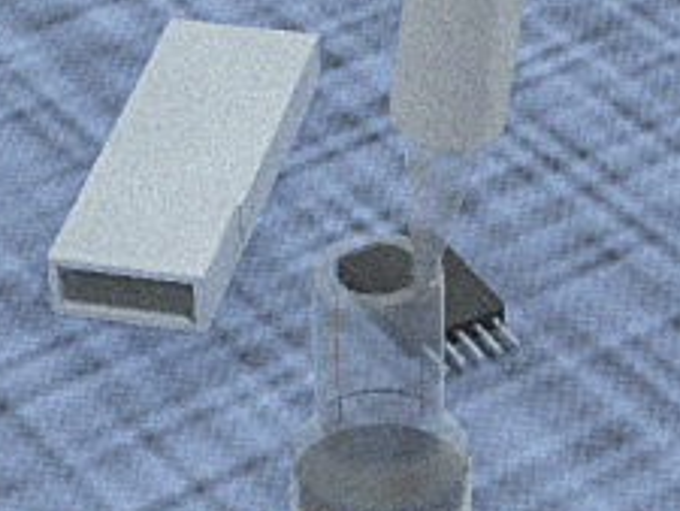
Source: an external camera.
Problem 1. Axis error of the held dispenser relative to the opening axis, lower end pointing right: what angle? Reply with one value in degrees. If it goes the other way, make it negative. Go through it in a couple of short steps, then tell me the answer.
Lower end at (422, 285)
20 mm back along its center line: (451, 87)
If it were straight, that would be at (420, 87)
The difference has a component of 30.8 px right
At about 12.38 px/mm, that's 30.8 / 12.38 = 2.5 mm
Its upper end leans asin(2.5 / 20) = 7° that way, so its lower end points left
Answer: -7
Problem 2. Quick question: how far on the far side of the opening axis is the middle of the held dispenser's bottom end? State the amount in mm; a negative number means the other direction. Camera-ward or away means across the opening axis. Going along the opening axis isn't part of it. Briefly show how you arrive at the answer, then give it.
Lower end at (422, 285), opening at (377, 269)
Gap along the axis ≈ 0.2 mm
Pushed straight in, it lands at (422, 287)
Its miss has a component of 19.4 px to the near side
Scale that way ≈ 7.06 px/mm
Offset = 19.4 / 7.06 = 2.7 mm
Answer: -2.7
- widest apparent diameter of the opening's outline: 86 px
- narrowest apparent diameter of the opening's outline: 51 px
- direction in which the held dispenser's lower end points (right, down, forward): [-0.10, 0.78, 0.62]
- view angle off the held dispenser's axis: 54 deg
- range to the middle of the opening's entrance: 26.0 cm
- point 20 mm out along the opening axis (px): (373, 72)
